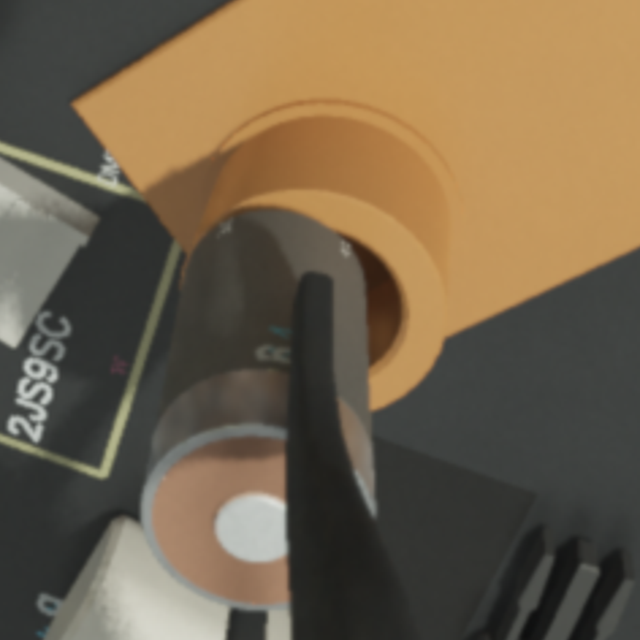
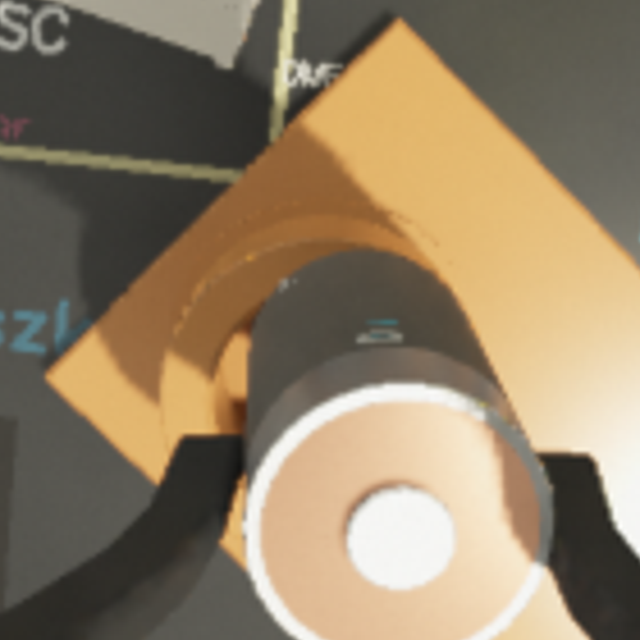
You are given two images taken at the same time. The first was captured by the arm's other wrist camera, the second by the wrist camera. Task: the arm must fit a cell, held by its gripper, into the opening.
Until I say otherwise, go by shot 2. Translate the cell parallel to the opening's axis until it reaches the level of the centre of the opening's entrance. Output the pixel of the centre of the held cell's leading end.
[360, 355]
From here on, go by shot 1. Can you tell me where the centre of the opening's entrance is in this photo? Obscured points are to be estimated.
[310, 310]
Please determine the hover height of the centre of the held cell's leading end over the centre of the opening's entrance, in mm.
3.0 mm
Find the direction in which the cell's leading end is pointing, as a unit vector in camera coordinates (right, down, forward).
[0.10, -0.42, 0.90]
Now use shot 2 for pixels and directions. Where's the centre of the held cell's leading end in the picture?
[361, 360]
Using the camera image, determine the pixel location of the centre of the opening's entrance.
[326, 404]
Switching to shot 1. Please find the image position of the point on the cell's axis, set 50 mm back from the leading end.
[256, 523]
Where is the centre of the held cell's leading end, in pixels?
[273, 288]
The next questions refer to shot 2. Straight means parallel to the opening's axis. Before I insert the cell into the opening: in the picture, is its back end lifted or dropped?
Dropped
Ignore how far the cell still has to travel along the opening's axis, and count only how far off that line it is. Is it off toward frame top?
Yes
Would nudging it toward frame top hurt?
Yes
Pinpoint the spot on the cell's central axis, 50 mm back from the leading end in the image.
[400, 534]
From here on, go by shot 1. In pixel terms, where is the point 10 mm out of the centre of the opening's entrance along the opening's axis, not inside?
[302, 348]
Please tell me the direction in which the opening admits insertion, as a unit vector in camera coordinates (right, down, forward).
[0.20, -0.43, 0.88]
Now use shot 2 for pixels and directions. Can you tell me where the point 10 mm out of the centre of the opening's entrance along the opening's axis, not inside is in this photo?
[327, 424]
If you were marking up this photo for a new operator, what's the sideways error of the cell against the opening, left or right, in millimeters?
Right, 4.0 mm
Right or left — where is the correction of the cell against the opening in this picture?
Left
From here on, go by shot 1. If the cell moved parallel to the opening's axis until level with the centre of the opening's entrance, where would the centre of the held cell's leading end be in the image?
[276, 278]
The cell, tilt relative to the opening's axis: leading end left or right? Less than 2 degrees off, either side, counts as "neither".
left
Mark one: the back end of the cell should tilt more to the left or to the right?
left
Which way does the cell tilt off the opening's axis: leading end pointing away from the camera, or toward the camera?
away
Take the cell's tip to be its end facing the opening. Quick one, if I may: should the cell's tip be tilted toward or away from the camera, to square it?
Toward
